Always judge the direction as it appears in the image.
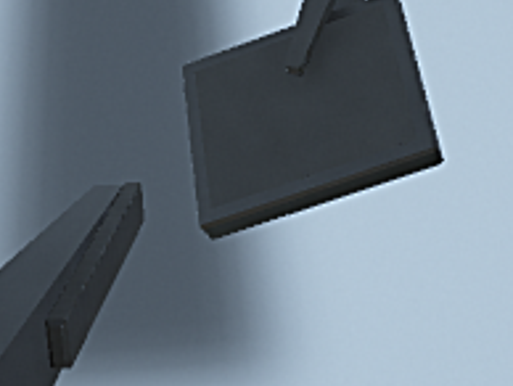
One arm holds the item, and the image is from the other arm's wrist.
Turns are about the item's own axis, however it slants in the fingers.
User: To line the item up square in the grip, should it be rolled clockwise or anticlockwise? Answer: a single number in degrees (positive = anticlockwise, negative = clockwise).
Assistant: -13

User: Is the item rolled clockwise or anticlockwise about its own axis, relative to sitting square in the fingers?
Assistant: Anticlockwise
